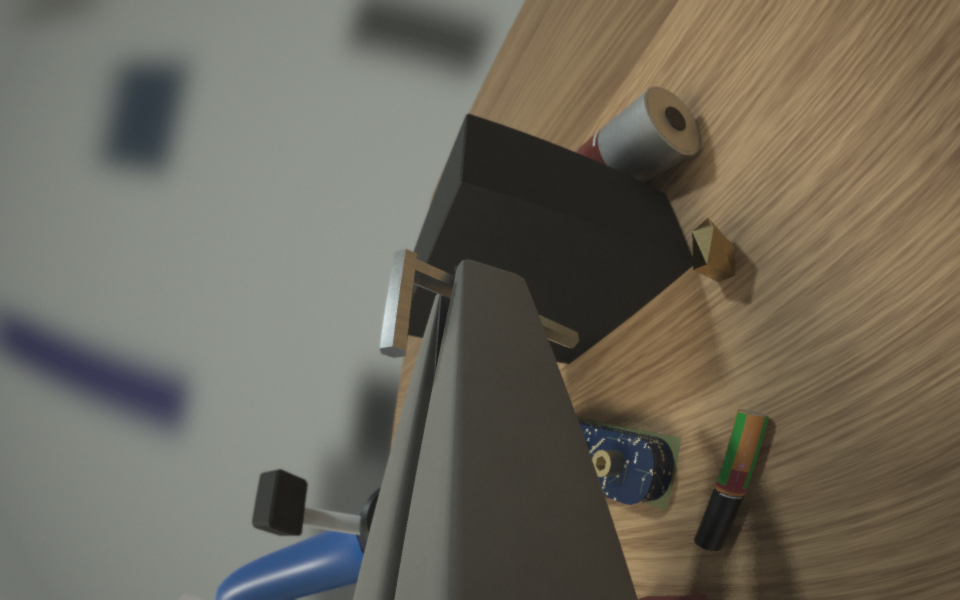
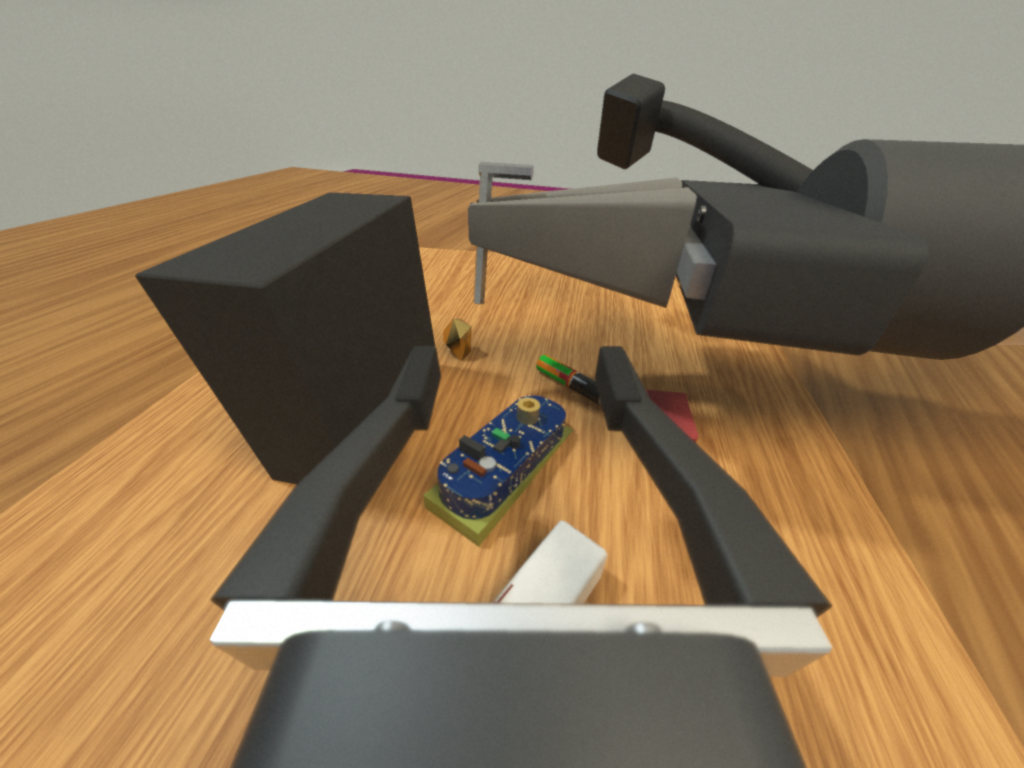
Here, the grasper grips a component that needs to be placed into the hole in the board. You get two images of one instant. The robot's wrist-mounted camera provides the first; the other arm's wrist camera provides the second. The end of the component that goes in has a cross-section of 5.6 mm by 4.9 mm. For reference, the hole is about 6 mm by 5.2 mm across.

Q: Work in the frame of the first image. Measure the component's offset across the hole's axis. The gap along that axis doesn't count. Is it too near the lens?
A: Yes
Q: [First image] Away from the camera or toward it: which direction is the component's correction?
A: Away from the camera.
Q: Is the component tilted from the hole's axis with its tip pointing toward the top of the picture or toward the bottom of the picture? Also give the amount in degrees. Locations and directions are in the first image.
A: Down, 5 degrees
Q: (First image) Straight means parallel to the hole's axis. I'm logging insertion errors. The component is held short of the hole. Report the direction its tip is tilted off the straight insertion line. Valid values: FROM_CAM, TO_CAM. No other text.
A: FROM_CAM
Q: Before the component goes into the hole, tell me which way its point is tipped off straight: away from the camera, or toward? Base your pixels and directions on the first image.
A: Away
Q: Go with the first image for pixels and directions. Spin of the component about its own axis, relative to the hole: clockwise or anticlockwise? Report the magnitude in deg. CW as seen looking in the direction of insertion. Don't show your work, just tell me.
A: Anticlockwise, 21 degrees
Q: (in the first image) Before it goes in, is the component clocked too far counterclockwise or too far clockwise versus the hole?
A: counterclockwise
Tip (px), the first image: (572, 340)
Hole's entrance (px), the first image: (600, 463)
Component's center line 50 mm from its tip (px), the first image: (428, 277)
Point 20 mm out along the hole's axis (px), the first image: (558, 464)
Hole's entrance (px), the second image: (528, 404)
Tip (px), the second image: (478, 303)
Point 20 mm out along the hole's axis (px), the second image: (532, 366)
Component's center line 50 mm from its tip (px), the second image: (485, 186)
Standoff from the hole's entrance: 32.5 mm
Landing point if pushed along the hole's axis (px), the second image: (478, 362)
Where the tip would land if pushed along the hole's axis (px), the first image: (643, 355)
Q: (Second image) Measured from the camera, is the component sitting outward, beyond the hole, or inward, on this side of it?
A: Outward
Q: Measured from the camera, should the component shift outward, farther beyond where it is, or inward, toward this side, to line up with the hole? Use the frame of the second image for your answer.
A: Inward
